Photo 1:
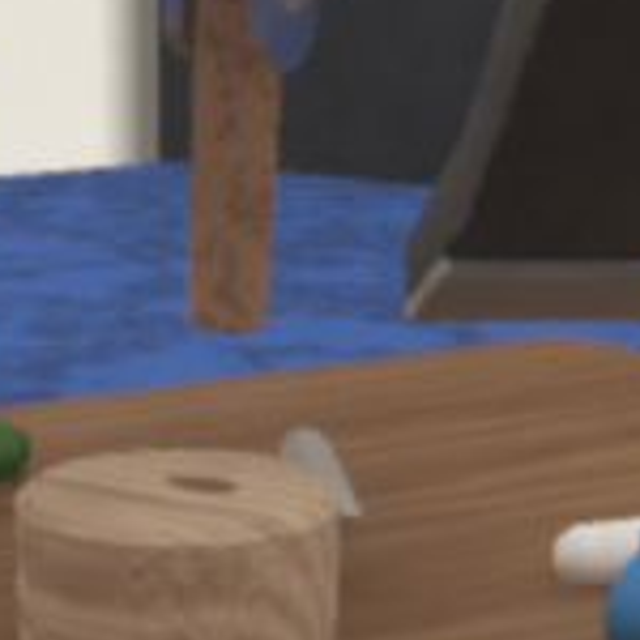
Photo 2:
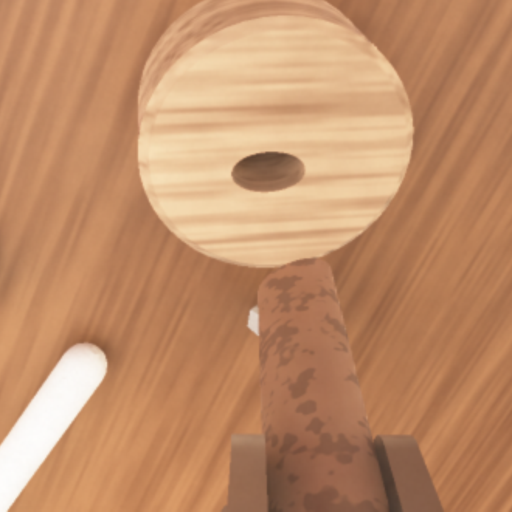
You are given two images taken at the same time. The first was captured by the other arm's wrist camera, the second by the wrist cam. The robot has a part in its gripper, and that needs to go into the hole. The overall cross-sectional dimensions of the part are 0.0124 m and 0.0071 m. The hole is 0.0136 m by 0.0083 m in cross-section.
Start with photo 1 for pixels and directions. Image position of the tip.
(226, 324)
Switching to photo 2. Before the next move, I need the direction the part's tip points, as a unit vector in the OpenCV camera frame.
[0.00, -0.29, 0.96]
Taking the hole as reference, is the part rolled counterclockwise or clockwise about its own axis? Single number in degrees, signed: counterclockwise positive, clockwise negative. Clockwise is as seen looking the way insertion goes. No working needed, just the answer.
+29
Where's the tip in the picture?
(294, 282)
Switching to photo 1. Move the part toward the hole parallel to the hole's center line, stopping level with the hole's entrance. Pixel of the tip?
(224, 473)
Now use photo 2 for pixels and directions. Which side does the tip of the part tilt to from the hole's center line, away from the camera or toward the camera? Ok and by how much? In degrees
away, 10°
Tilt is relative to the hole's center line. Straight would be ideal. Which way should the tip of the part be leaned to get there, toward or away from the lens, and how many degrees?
Toward the lens, 10°
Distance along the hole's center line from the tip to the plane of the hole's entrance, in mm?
24 mm
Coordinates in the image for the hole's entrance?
(268, 172)
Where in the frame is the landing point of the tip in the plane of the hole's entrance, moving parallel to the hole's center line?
(269, 206)
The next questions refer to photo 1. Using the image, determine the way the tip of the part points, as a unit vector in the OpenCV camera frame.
[0.00, 0.83, 0.55]
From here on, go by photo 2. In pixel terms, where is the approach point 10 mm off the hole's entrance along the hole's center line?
(277, 199)
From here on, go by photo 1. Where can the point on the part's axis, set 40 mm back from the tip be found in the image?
(238, 52)
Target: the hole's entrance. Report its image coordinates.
(199, 483)
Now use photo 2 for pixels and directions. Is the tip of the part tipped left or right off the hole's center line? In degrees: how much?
right, 5°
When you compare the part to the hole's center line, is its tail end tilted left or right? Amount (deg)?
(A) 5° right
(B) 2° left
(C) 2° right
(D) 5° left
D
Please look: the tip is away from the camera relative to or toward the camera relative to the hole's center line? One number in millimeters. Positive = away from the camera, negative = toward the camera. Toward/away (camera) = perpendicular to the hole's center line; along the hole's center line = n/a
+7
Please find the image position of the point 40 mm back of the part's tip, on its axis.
(318, 466)
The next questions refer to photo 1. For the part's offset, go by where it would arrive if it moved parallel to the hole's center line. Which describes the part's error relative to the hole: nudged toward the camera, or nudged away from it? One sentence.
It's nudged away from the camera.
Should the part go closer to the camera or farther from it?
Closer
